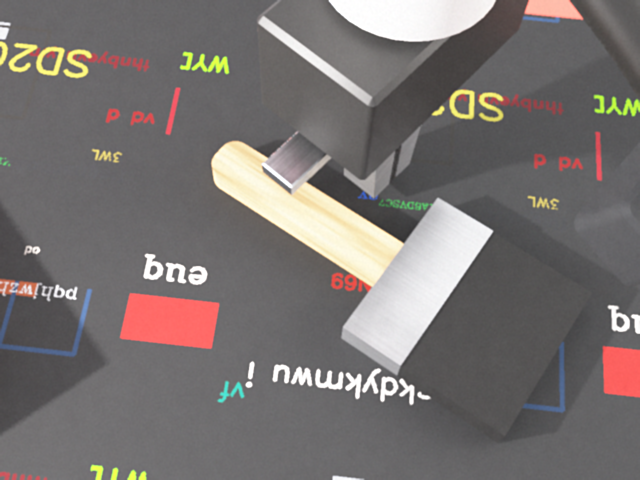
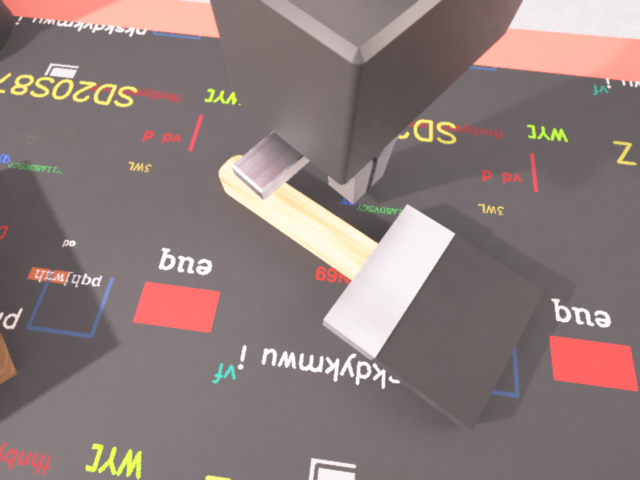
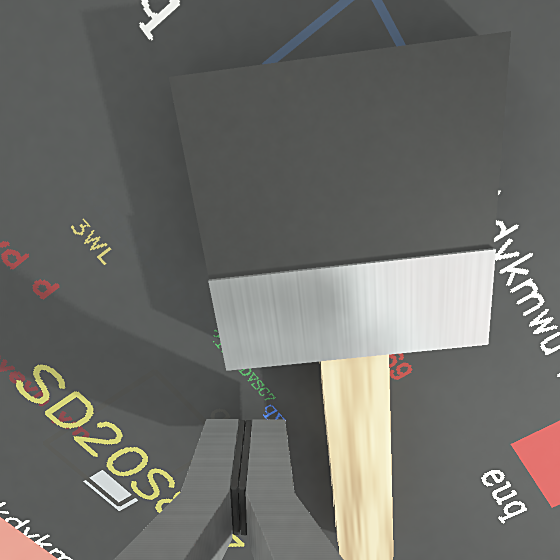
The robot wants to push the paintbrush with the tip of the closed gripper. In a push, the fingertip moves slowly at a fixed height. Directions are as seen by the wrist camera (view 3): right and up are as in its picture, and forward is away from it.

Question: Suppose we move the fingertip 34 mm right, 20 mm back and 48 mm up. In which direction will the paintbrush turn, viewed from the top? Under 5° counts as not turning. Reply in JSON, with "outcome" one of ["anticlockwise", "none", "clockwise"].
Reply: {"outcome": "none"}
